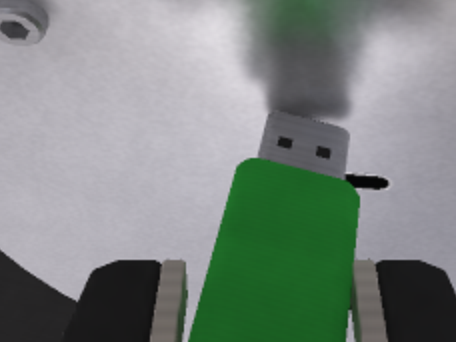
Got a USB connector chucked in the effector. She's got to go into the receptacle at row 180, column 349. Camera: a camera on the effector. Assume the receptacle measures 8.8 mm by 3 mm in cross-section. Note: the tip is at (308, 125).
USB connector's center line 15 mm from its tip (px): (277, 288)
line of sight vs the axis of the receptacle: 64 deg
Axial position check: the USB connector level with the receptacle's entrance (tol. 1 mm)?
yes
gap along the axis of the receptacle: 0.7 mm
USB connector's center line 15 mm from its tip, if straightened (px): (301, 300)
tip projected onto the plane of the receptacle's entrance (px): (308, 118)
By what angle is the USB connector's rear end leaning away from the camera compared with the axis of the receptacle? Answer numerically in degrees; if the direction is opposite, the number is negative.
-6
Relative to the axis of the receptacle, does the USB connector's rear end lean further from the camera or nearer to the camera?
nearer
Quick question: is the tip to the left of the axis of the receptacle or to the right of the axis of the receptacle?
left
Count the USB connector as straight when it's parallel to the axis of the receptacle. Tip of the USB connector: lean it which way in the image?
Left
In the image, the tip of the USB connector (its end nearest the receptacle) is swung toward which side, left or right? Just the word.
right
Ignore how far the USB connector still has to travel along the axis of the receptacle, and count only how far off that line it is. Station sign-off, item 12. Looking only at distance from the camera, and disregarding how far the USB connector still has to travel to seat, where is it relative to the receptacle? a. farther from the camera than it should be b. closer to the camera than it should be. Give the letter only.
b
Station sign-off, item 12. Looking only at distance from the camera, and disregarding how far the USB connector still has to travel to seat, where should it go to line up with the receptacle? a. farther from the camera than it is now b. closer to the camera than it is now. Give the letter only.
a
